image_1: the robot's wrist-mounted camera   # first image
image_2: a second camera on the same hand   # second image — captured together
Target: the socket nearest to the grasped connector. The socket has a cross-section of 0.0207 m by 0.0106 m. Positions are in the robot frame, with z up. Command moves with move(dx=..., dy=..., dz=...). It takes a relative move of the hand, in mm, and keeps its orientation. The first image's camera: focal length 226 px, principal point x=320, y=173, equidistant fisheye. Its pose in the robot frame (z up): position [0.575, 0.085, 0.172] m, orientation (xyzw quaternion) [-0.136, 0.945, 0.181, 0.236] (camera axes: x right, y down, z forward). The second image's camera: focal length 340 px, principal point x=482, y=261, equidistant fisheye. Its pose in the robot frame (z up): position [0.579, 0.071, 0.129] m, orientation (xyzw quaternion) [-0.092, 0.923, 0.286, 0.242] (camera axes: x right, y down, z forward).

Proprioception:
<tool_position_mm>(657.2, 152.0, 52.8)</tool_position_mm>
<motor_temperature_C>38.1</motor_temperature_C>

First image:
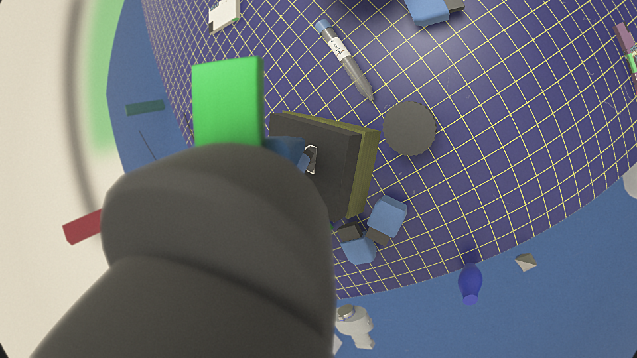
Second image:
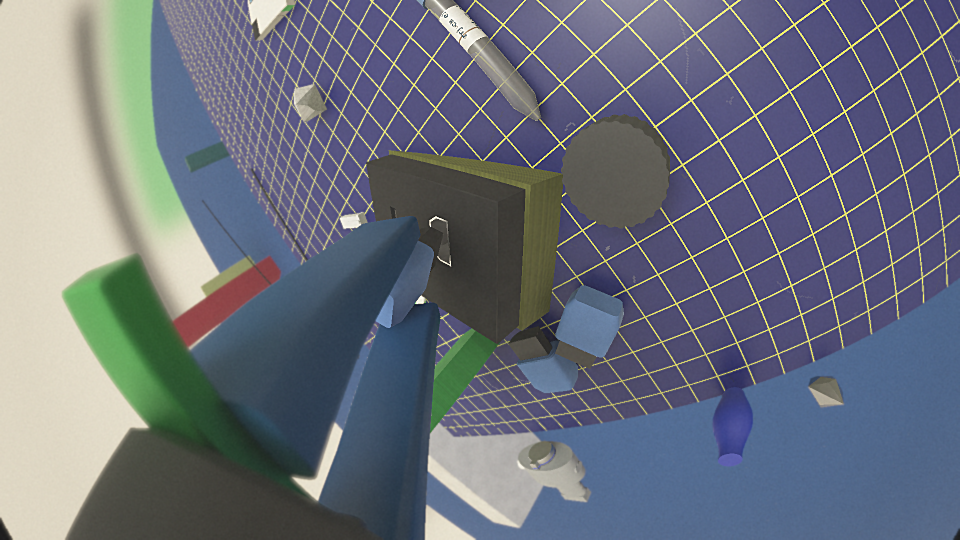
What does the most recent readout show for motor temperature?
38.1 C
